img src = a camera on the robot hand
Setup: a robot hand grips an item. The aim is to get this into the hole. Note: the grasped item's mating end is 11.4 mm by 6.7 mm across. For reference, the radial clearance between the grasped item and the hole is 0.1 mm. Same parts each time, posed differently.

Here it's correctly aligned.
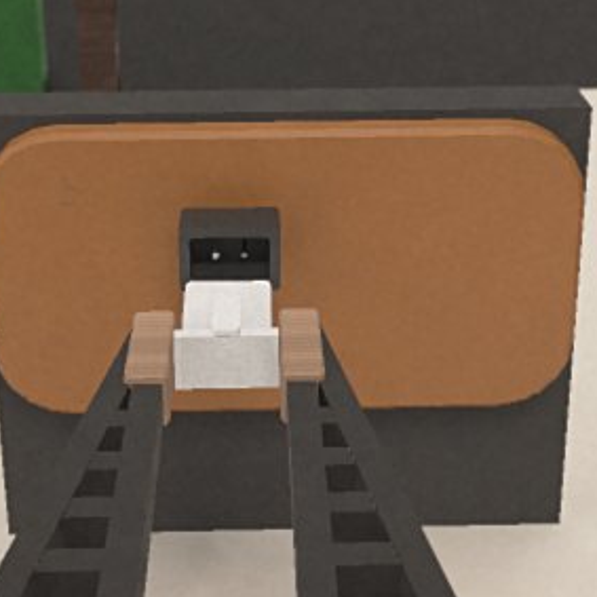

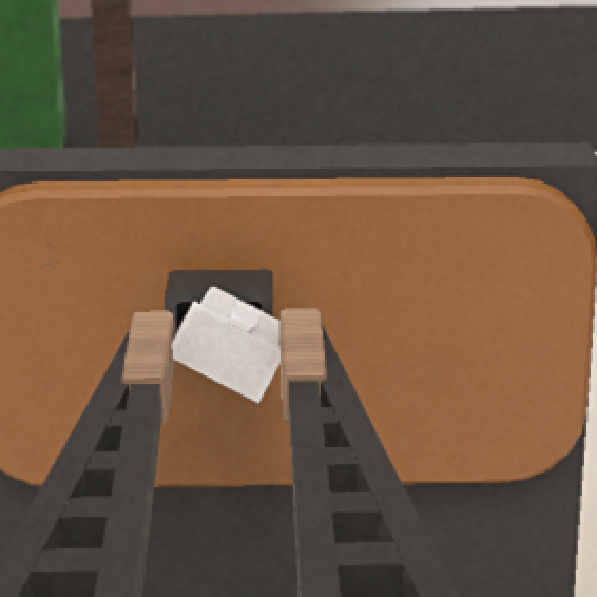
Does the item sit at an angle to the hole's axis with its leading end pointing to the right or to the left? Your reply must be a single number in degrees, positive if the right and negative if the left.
5
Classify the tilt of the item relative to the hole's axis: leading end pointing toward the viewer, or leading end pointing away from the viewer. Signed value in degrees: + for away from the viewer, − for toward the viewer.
12
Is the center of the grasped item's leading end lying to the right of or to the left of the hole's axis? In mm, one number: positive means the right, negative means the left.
2.5
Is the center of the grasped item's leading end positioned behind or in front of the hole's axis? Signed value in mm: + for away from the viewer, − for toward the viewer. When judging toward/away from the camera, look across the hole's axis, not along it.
-0.7

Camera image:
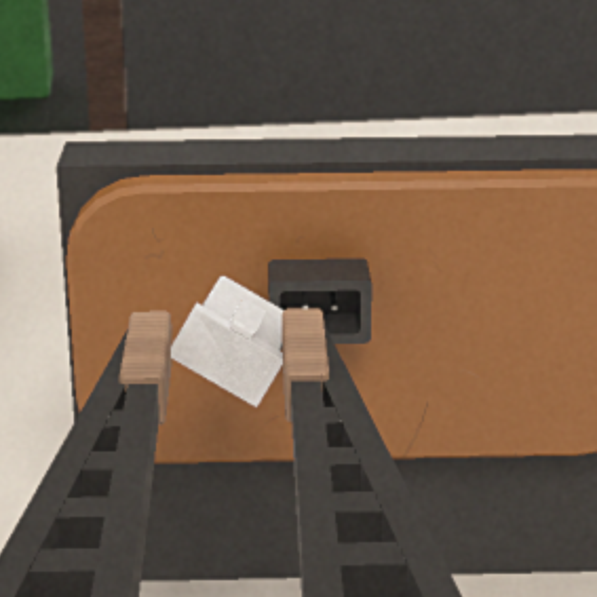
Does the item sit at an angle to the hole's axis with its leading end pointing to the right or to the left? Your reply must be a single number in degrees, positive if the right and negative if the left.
8
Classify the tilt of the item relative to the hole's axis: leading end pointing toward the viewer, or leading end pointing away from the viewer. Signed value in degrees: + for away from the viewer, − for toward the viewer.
8
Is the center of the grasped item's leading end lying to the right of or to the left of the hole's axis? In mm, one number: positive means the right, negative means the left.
-10.3
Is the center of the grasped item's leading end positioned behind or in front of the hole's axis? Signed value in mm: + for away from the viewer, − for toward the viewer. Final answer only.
-5.4

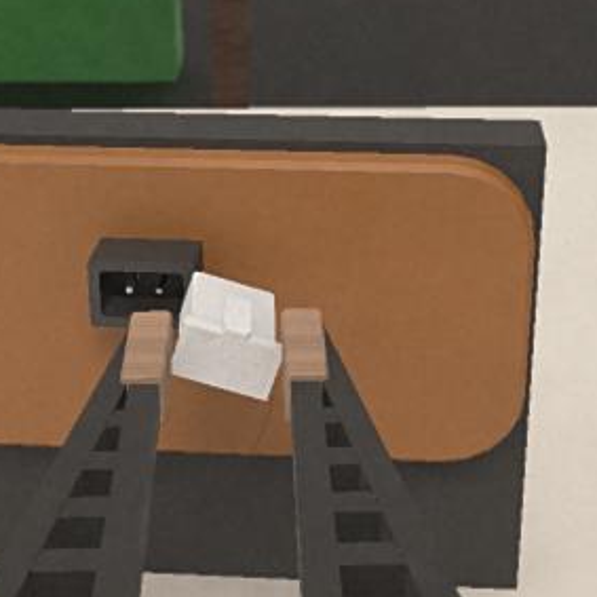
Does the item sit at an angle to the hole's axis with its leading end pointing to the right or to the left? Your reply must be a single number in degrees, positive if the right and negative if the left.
-6
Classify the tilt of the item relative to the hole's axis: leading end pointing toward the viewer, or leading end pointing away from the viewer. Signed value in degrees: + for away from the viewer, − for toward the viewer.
2
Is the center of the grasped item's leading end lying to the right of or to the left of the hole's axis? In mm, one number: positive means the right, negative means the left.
11.3

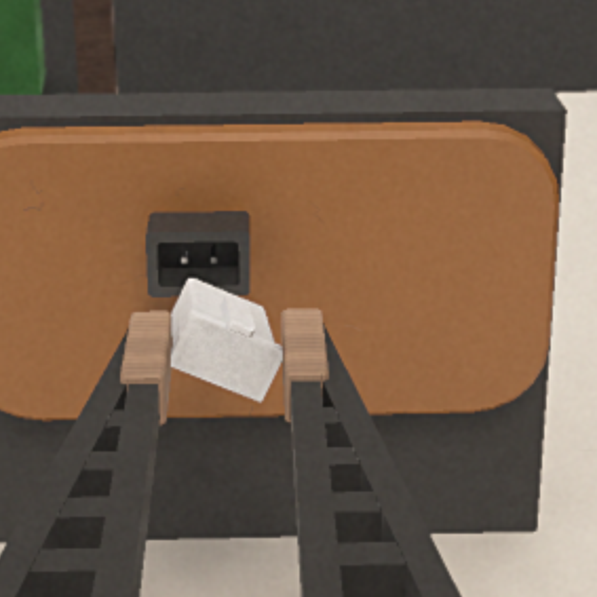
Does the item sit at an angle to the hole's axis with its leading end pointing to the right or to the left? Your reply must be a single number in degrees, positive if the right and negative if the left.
-5
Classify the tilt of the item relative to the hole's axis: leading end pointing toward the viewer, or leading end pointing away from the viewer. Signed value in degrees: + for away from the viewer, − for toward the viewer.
7
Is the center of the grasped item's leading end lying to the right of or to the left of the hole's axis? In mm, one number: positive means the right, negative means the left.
3.0
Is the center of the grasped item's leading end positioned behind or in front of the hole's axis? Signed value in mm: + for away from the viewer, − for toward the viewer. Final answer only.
1.7

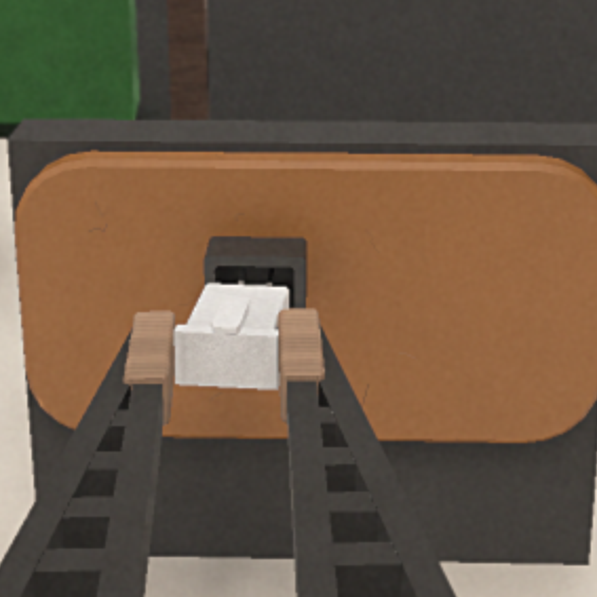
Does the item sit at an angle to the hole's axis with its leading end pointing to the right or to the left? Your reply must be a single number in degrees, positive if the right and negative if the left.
5
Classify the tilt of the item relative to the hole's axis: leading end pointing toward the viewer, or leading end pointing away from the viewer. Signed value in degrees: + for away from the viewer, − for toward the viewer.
1
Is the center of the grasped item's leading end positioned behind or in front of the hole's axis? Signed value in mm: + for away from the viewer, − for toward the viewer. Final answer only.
-3.8

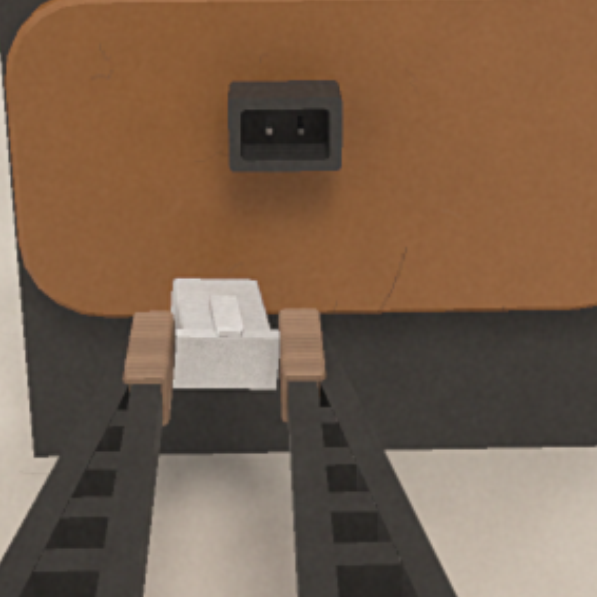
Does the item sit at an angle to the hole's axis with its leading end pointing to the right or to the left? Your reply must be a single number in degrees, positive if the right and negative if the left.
-7
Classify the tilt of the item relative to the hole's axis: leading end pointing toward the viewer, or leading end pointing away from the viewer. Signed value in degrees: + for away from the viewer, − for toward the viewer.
-2
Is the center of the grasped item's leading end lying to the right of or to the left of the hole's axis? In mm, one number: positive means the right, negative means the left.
-9.5
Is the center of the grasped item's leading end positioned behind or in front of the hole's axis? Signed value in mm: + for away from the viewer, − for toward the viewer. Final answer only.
23.2

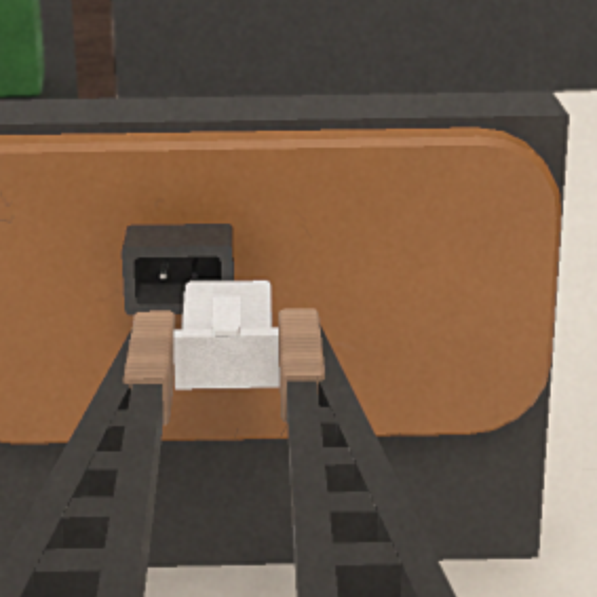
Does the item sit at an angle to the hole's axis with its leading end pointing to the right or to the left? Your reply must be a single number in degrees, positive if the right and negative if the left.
0
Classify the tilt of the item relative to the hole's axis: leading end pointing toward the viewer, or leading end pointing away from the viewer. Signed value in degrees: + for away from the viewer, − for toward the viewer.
0
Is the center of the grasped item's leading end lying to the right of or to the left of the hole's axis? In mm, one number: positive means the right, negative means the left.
7.0
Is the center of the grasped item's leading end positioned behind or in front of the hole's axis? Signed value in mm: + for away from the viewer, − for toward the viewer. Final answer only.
2.6
